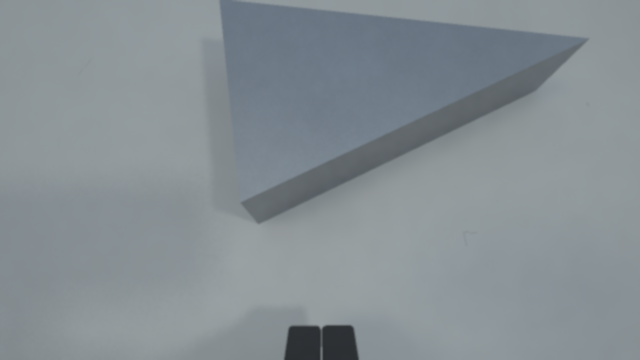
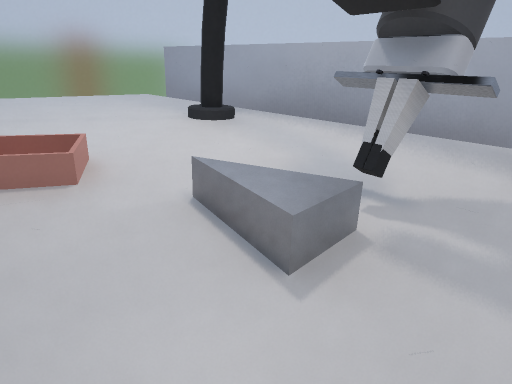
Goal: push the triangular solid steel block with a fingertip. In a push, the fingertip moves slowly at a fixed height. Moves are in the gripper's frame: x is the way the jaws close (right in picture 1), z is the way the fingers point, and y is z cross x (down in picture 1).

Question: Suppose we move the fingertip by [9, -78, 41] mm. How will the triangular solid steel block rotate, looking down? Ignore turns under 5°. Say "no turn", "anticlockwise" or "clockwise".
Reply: clockwise
